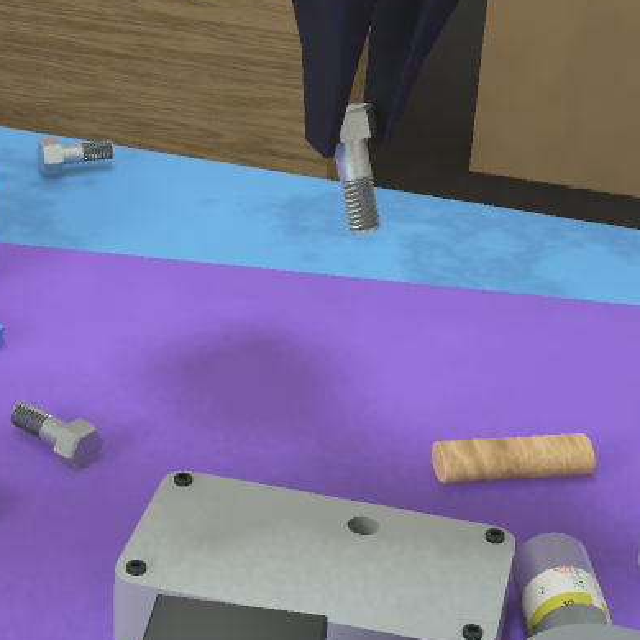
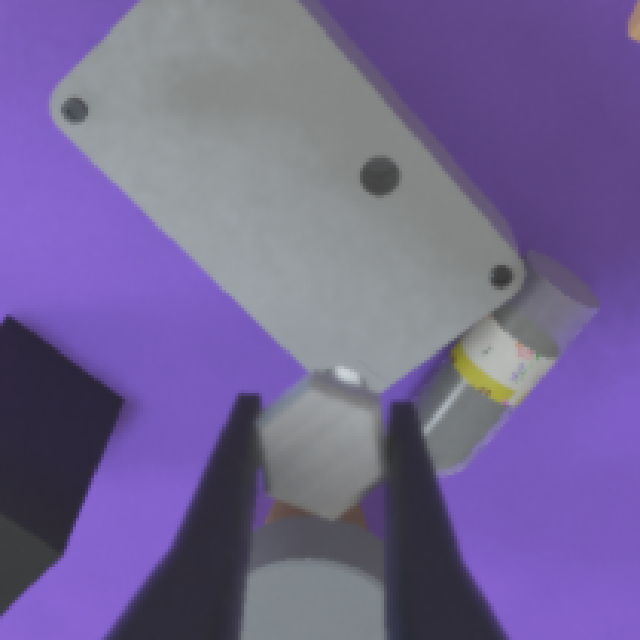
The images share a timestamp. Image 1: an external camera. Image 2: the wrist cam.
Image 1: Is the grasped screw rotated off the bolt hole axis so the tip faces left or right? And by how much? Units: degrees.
right, 15 deg
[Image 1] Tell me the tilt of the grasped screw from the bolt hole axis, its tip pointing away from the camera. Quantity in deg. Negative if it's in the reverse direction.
-15
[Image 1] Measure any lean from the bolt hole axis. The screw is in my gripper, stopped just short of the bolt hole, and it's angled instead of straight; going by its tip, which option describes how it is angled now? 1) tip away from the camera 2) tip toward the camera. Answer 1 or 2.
2
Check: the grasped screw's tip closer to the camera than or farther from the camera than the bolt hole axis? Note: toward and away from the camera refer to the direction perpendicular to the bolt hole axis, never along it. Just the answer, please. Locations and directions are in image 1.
closer
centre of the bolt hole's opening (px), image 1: [363, 525]
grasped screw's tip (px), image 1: [365, 229]
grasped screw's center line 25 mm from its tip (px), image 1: [346, 125]
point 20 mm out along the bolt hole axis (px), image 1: [369, 460]
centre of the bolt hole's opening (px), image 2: [380, 176]
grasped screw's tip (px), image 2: [338, 397]
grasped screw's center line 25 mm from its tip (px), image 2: [323, 442]
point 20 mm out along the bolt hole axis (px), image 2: [382, 211]
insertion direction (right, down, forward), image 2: [0.02, -0.48, 0.88]
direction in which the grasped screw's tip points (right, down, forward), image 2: [0.07, -0.14, 0.99]
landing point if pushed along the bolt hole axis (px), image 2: [345, 175]
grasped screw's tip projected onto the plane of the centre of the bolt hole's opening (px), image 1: [340, 533]
